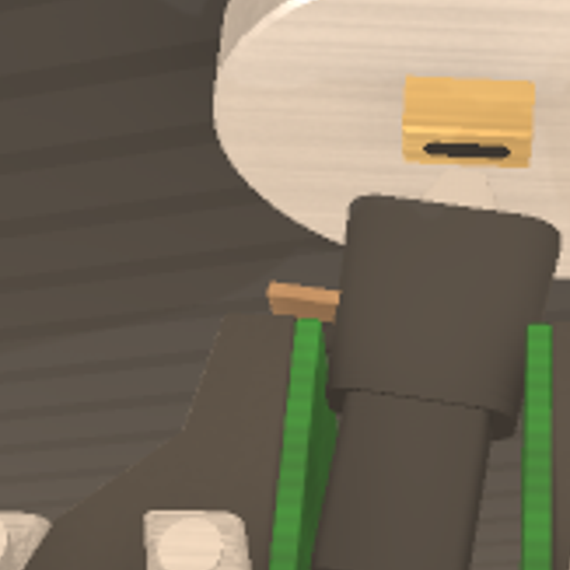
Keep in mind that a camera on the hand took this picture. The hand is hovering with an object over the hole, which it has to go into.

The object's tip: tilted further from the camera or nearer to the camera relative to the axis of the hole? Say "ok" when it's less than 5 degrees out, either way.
ok
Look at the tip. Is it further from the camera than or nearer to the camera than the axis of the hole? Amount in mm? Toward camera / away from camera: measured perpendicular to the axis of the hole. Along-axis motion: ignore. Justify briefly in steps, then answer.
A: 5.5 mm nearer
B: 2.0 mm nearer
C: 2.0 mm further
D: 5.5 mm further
Tip at [465, 173], hole at [467, 150]
Gap along the axis ≈ 3.5 mm
Pushed straight in, it lands at [467, 138]
Its miss has a component of 11.7 px nearer to the camera
Scale that way ≈ 5.8 px/mm
Offset = 11.7 / 5.8 = 2.0 mm
Answer: B
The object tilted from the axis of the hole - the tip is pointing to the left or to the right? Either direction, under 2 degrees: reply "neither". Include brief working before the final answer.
Tip at [465, 173]
30 mm back along its center line: [404, 497]
If it were straight, that would be at [451, 500]
The difference has a component of 47.8 px to the left
At about 12.58 px/mm, that's 47.8 / 12.58 = 3.8 mm
Its rear end leans asin(3.8 / 30) = 7° that way, so its tip points to the right
Answer: Right
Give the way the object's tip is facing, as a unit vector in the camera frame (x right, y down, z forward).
[0.15, -0.89, 0.43]
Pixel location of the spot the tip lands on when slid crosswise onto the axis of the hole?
[465, 184]
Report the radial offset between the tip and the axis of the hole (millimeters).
2.0 mm
